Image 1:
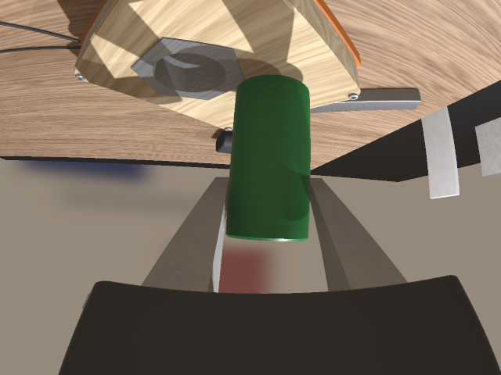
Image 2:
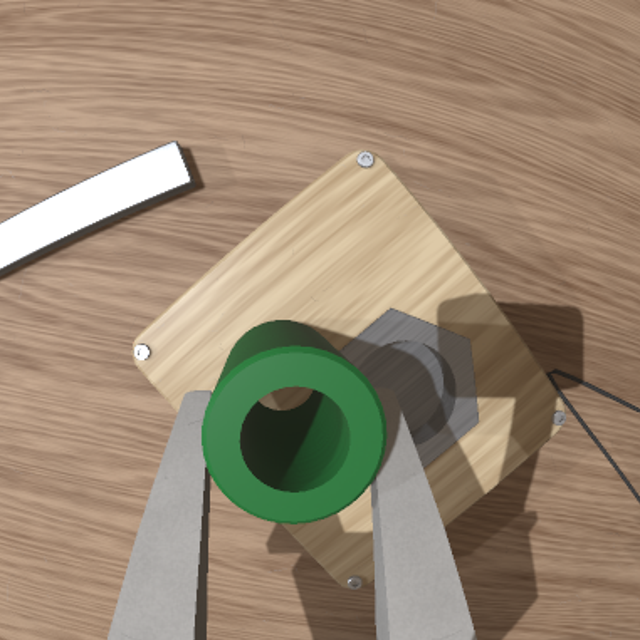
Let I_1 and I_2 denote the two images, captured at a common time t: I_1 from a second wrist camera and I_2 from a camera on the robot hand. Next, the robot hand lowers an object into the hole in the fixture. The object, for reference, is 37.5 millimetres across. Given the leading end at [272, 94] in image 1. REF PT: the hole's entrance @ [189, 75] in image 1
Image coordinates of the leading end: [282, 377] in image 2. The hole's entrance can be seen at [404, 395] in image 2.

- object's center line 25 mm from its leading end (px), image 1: [271, 139]
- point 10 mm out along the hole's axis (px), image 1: [187, 91]
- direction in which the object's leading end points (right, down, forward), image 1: [0.06, -0.99, 0.14]
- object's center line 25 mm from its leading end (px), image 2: [285, 393]
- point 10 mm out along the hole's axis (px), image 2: [411, 401]
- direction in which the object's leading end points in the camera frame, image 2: [0.00, -0.22, 0.98]
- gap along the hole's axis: 7 mm
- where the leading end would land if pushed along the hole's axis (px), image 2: [282, 373]
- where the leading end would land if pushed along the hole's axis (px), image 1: [272, 82]
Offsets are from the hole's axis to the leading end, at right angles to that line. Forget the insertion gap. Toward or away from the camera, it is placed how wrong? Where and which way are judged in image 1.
Too far away from the camera
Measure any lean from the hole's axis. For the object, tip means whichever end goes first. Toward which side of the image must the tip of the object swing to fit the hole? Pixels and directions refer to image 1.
Left
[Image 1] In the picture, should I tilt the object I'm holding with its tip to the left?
Yes
